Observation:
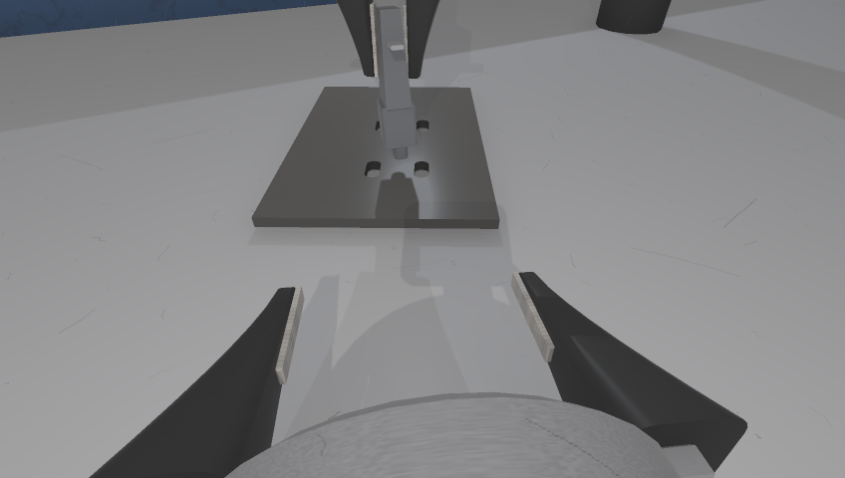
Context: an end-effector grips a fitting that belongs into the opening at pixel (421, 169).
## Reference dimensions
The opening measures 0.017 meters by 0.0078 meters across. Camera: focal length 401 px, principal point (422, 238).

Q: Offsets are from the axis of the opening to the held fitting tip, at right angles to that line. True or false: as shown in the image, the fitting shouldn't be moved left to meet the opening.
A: True
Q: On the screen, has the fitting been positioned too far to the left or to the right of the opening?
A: It has been positioned too far to the left.
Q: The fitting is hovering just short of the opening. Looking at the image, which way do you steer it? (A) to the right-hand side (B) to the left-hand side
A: A
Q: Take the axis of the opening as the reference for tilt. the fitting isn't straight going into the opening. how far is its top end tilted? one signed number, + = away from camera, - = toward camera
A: +6°
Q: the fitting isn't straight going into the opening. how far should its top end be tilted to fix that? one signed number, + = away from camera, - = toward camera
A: -6°
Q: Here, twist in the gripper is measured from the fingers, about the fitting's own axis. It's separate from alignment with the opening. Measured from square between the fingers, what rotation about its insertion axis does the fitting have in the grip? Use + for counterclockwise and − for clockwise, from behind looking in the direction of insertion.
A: 19°
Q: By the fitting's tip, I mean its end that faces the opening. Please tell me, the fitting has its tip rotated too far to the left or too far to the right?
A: Too far to the right.
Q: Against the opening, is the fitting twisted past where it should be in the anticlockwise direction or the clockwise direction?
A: anticlockwise
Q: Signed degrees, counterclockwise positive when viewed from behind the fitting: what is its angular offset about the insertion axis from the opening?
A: +12
